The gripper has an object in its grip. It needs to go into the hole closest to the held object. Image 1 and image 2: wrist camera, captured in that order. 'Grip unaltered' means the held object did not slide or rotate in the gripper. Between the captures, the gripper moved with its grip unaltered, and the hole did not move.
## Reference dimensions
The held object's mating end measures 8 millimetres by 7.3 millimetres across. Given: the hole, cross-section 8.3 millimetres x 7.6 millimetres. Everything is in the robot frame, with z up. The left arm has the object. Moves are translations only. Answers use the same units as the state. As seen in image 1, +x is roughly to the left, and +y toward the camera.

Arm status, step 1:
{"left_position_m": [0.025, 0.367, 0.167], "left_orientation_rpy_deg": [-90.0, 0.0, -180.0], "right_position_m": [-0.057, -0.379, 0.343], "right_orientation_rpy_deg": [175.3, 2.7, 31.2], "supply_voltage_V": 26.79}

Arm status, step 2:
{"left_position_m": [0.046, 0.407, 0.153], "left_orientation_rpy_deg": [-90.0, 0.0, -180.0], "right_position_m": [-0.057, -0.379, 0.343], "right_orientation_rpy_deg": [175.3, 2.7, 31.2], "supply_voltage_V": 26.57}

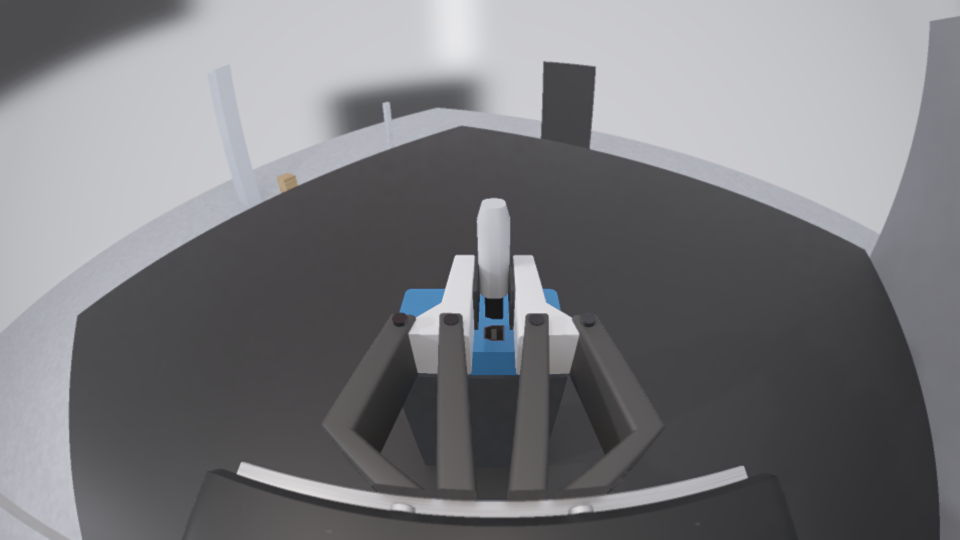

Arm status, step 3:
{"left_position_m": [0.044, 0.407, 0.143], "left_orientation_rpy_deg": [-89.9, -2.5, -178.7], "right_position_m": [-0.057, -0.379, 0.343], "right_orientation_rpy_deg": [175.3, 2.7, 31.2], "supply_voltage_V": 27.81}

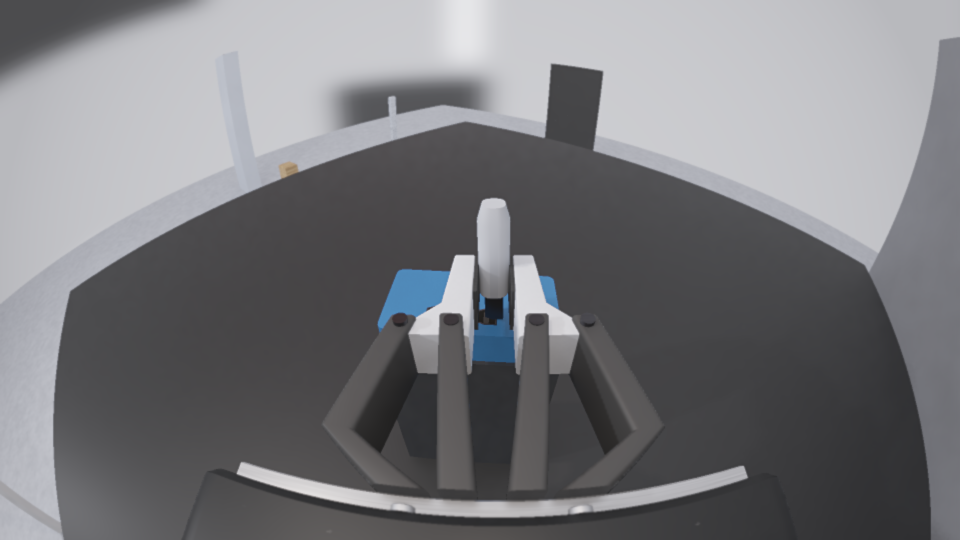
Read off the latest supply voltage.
27.81 V

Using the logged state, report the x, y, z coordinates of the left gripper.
[0.044, 0.407, 0.143]

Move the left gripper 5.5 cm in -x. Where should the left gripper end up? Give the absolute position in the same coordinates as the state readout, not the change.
[-0.011, 0.407, 0.143]
